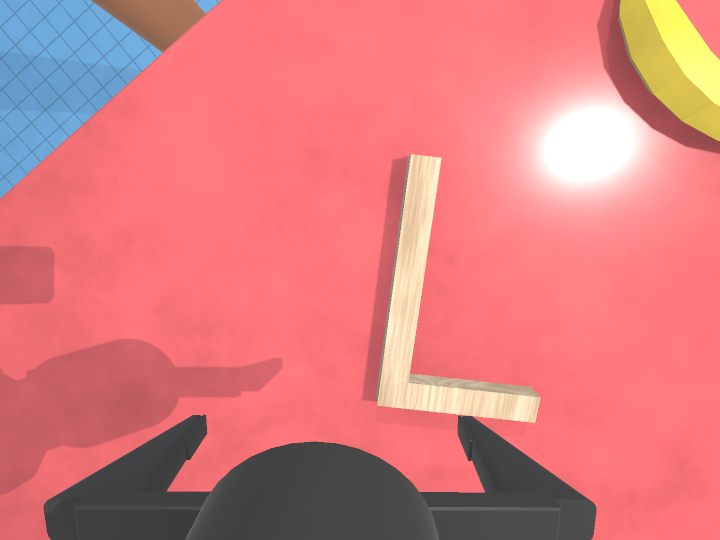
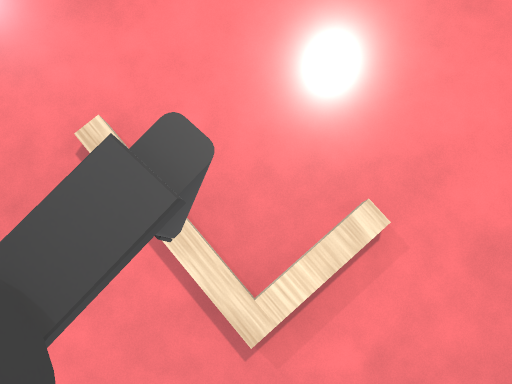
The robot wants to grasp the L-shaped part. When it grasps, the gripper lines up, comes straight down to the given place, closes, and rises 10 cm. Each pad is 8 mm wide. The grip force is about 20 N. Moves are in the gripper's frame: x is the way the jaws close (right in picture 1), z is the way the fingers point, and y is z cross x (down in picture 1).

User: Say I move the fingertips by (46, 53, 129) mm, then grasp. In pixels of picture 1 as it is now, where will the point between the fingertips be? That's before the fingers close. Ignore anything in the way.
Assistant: (410, 393)

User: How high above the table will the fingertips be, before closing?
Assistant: 6 mm

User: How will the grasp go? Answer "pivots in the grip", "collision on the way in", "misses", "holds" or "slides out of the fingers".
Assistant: collision on the way in
